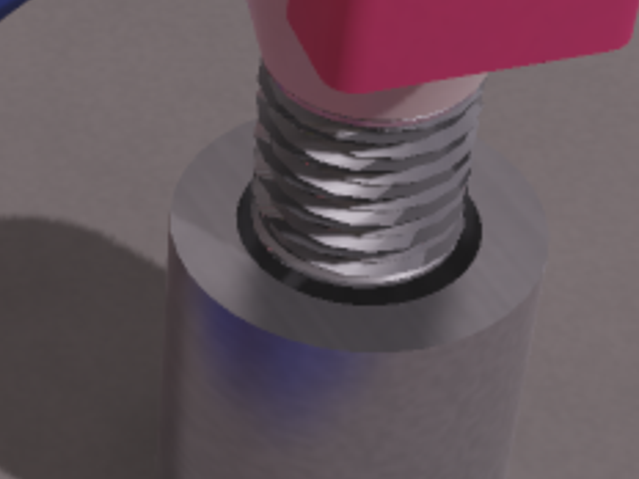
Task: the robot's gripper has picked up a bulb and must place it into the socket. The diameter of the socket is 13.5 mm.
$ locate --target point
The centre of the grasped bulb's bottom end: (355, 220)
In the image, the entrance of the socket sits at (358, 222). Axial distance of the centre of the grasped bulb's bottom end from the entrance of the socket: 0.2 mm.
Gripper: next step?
It's lined up and straight, so push it straight in.
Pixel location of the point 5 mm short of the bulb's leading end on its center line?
(363, 150)
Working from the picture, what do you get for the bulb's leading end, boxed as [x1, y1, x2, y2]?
[251, 152, 459, 291]
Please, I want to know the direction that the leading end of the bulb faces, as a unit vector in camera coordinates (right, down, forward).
[0.00, 0.69, 0.73]
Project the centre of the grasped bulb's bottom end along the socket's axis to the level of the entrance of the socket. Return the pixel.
(354, 223)
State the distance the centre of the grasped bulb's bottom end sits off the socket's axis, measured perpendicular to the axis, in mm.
0
